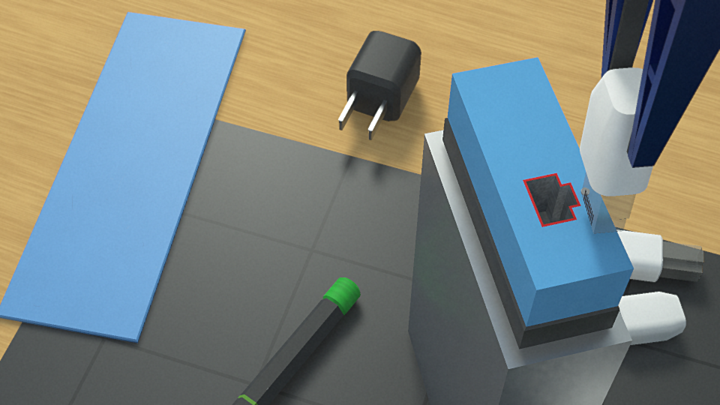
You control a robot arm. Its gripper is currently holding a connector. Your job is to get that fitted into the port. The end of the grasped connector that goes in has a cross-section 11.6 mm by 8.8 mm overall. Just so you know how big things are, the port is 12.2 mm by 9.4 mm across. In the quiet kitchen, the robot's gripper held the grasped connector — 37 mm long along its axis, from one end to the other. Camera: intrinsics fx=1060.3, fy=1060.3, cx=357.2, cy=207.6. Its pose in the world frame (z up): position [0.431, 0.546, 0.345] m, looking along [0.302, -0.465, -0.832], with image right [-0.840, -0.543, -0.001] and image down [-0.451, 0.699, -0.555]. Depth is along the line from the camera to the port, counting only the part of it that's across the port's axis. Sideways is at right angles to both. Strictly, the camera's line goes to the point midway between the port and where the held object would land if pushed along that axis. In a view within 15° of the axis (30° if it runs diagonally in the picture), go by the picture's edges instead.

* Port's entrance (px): (549, 199)
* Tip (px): (601, 212)
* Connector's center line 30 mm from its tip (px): (625, 117)
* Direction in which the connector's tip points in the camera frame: [0.02, 0.64, 0.77]
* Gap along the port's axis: 3.8 mm
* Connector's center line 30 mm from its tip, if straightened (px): (630, 129)
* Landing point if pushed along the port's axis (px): (598, 221)
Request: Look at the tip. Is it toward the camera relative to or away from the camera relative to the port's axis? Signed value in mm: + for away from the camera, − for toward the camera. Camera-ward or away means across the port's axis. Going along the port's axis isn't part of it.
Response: -2.1
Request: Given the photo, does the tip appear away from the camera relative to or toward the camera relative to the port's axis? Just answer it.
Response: Toward
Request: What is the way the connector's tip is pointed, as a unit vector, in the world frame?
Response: [-0.07, 0.07, -0.99]
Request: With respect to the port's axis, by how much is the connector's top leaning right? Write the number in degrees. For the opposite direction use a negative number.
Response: -3
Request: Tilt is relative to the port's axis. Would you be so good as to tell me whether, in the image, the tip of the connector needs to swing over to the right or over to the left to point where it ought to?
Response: It needs to swing 3° over to the left.
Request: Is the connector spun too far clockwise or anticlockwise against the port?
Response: clockwise
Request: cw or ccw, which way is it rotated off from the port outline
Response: cw
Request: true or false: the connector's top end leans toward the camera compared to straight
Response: false
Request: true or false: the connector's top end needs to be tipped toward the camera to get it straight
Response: true
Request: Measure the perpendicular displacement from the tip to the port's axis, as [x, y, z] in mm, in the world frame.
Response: [12.0, 0.6, 0.0]
